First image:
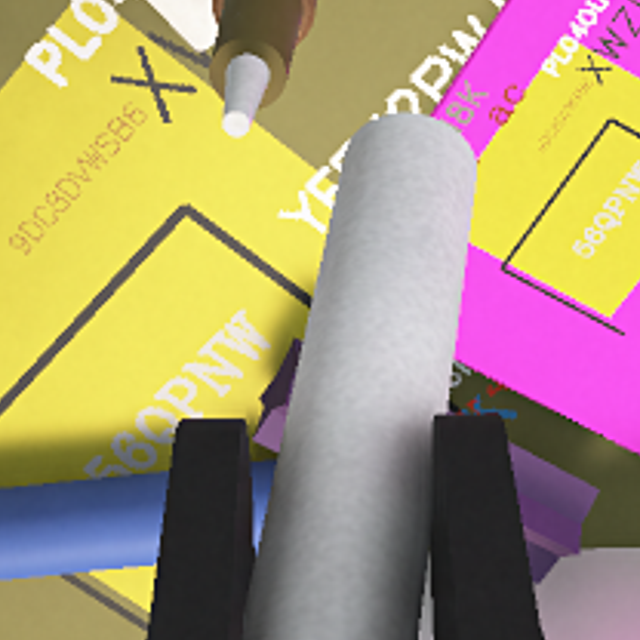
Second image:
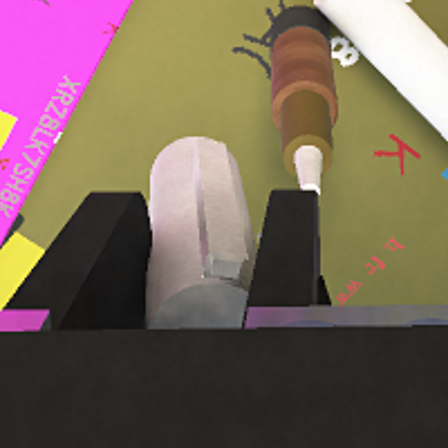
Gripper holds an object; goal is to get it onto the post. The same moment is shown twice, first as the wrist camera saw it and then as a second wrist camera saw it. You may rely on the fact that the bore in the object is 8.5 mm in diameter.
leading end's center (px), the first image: (410, 165)
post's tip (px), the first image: (236, 124)
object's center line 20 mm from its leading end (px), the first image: (383, 322)
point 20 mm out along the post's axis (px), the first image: (209, 237)
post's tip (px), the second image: (310, 191)
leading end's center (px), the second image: (195, 178)
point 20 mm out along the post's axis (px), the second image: (315, 268)
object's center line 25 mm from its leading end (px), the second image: (200, 238)
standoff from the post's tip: 1.2 mm
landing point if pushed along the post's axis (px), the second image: (195, 174)
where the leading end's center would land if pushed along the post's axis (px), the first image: (410, 159)

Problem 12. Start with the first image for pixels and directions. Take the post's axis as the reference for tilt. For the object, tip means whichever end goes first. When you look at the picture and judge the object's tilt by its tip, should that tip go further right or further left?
The tip should go further left.

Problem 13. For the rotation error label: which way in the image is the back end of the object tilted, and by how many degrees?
Left, 3.5°

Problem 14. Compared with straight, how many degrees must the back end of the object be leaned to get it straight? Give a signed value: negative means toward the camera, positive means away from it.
-11.4°

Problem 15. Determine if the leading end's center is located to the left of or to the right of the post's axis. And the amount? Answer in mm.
15.3 mm right

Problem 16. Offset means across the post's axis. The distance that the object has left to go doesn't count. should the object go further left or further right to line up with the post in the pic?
further left

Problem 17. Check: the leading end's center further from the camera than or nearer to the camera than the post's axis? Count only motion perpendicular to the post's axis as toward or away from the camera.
further

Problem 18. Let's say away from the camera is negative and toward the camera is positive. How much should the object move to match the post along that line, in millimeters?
+1.0 mm

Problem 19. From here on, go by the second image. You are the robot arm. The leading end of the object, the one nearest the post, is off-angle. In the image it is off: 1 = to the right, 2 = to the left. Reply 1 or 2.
2
